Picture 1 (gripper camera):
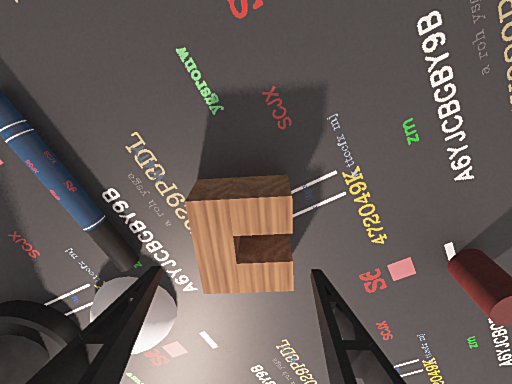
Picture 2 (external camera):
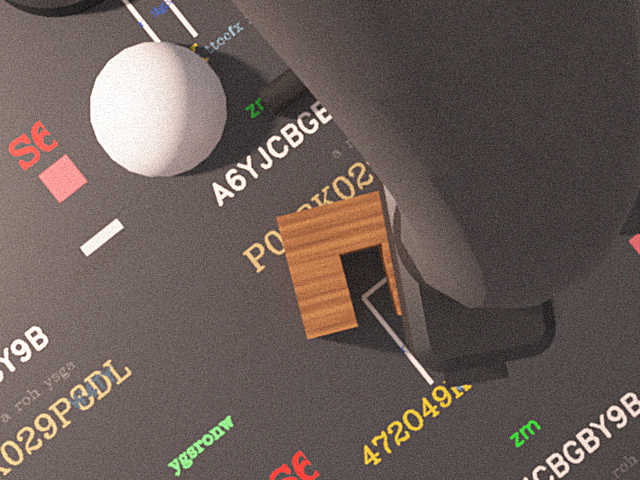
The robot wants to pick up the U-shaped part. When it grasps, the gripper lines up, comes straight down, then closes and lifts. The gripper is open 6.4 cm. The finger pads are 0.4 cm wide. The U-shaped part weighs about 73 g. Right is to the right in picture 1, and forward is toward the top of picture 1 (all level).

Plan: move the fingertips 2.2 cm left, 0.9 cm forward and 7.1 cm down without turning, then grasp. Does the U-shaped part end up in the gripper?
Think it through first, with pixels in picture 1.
Open fingertips: (163, 183) and (260, 184)
Their height above the table: 1.1 cm
Way in: a finger hits the U-shaped part at (267, 196).
Answer: No

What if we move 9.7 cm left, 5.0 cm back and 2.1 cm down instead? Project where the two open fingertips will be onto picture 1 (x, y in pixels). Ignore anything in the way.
(22, 308) and (130, 311)

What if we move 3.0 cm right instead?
(230, 270) and (380, 273)
